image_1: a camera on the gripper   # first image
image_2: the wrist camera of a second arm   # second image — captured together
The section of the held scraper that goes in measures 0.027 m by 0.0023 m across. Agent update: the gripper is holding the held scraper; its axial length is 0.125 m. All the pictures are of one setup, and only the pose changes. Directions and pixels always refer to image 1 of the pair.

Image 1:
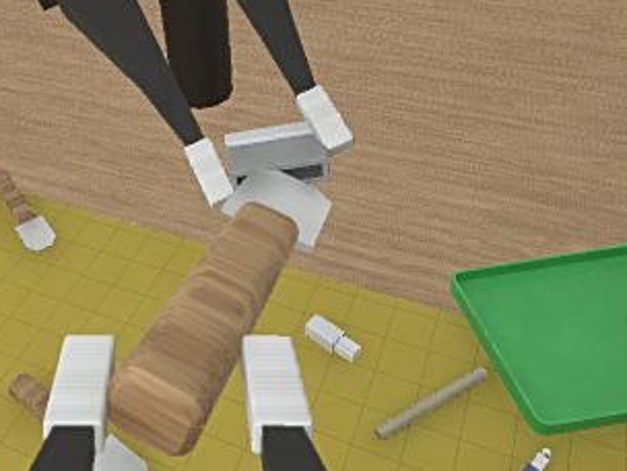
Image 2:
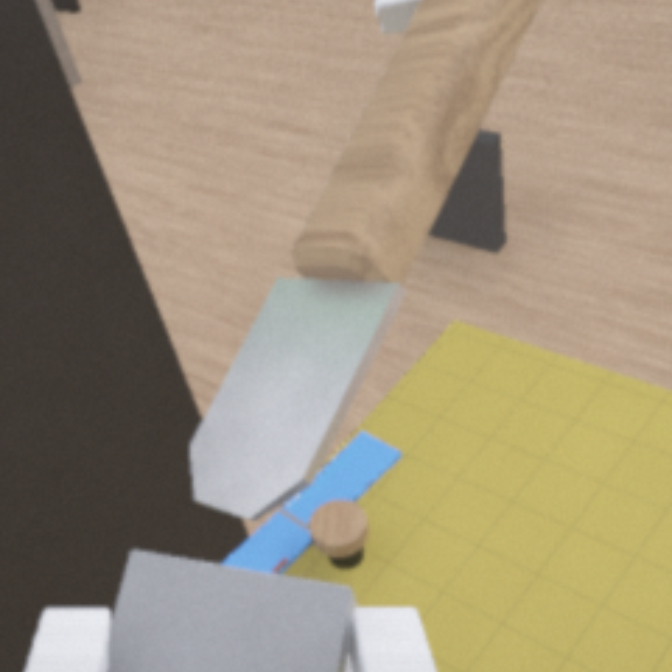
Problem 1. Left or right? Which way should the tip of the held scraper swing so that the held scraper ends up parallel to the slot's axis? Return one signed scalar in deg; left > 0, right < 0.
15

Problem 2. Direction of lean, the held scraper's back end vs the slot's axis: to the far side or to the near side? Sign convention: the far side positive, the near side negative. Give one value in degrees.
-6

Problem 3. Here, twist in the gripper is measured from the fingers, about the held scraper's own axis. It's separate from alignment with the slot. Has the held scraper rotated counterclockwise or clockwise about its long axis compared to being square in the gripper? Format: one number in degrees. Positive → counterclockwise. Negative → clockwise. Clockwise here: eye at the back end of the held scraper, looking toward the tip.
-19

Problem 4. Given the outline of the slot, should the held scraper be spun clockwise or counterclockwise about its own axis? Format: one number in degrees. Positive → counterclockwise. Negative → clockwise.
30

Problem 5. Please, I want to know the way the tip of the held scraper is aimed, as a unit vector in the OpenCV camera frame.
[0.36, -0.34, 0.87]

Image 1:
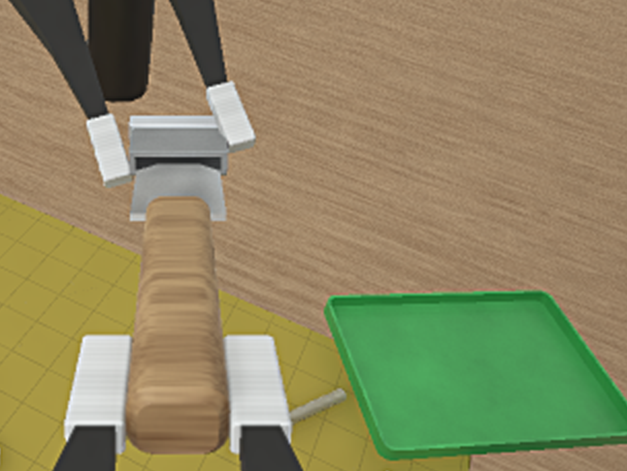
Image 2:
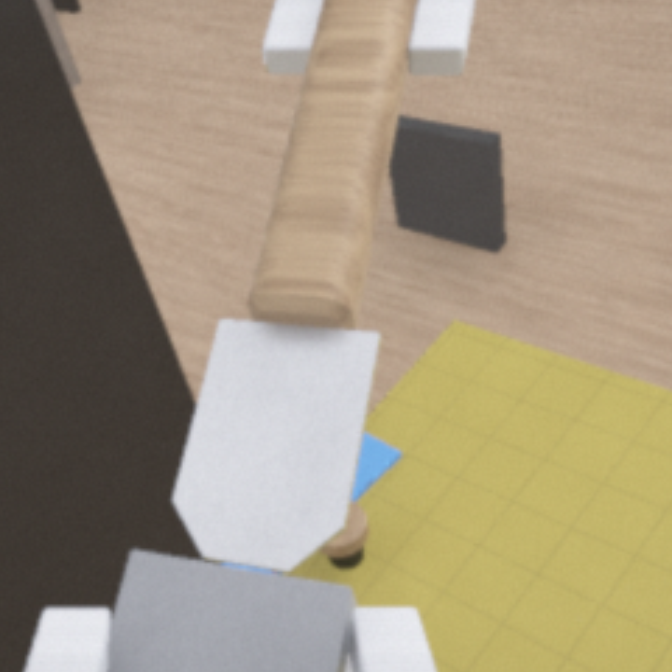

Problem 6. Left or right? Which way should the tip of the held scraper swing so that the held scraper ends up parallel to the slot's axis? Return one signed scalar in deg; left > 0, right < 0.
0

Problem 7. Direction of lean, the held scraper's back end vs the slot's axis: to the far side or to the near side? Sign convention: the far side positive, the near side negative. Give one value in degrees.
0

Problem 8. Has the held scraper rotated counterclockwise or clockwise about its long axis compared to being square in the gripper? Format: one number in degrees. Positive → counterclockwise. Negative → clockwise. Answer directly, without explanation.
0

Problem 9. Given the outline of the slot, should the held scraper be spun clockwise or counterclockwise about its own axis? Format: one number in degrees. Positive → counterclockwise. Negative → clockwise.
0

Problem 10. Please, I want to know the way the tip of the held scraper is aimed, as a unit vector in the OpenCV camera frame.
[0.01, -0.39, 0.92]

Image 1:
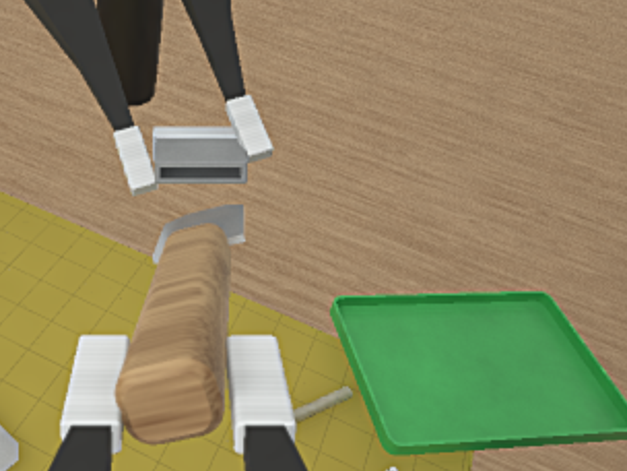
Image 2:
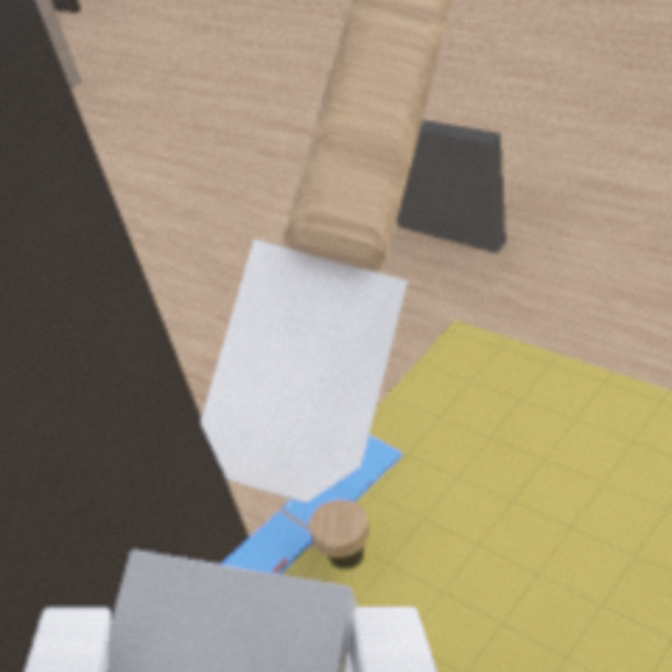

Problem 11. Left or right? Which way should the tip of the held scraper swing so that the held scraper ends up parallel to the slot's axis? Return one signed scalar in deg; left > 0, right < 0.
4

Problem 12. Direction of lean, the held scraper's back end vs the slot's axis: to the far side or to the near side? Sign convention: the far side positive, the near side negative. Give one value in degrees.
-10

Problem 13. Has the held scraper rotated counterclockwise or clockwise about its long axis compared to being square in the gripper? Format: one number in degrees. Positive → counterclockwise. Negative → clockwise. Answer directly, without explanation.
16

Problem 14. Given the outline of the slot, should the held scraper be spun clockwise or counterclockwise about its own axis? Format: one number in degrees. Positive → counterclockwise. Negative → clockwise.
-17

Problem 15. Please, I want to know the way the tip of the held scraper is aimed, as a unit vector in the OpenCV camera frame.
[0.10, -0.24, 0.97]
